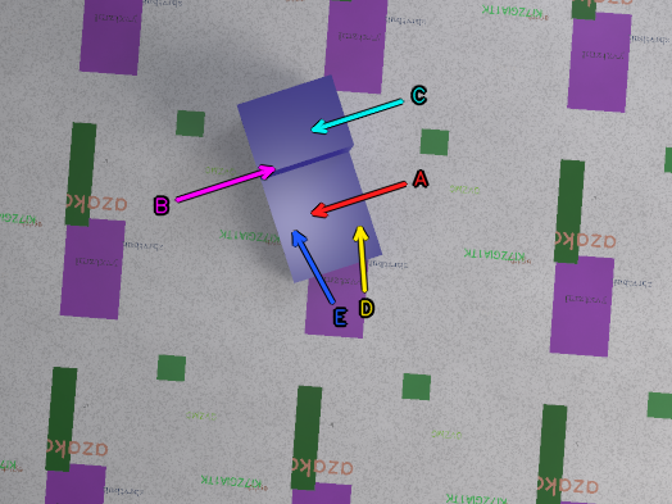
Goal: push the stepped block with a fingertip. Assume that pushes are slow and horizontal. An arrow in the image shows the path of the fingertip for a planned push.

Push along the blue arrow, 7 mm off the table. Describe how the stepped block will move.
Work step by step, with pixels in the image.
The push goes from [332, 302] to [295, 233].
In the image, it goes mostly up.
The center of mass is at [303, 161].
The push's line passes left of the center of mass.
Pushing up, left of the center of mass, turns it clockwise.
Answer: It slides, and turns clockwise by about 10° (seen from above).
